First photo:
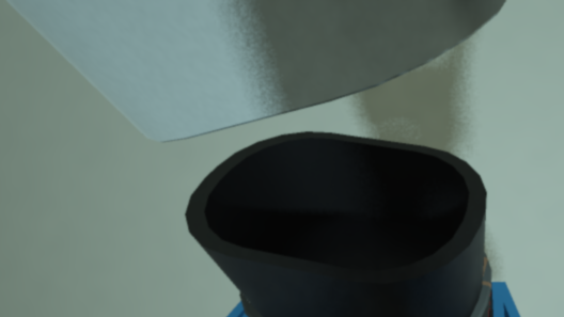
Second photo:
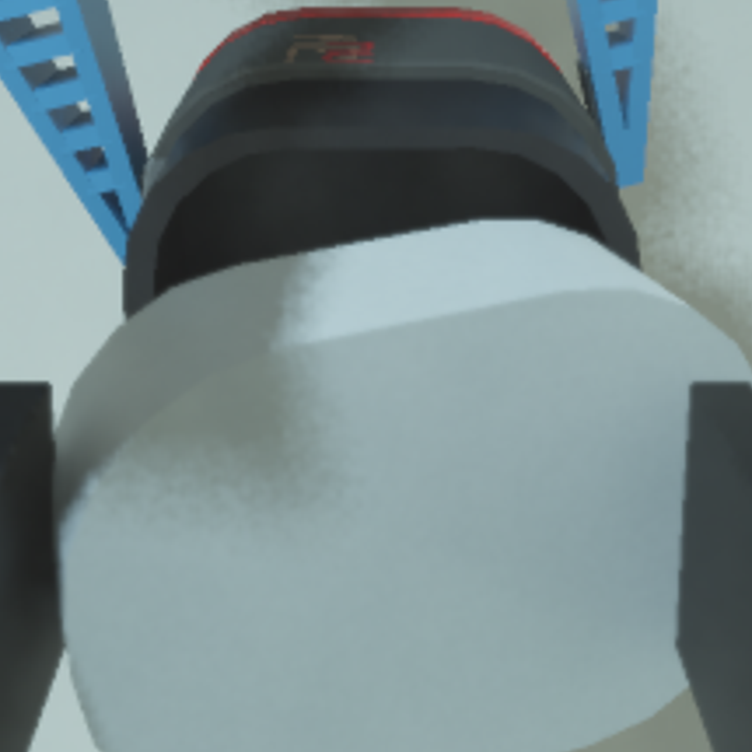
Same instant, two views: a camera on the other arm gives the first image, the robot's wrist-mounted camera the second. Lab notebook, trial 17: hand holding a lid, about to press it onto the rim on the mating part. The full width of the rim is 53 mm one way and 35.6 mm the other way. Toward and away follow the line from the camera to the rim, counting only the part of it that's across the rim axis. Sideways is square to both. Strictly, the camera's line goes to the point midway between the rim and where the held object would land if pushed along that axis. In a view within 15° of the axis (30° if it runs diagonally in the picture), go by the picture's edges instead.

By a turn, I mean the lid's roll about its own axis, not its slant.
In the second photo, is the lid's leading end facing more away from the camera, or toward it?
Away
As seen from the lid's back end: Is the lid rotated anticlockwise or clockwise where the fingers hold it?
Anticlockwise
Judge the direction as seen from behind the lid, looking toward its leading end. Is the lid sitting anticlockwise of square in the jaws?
Yes
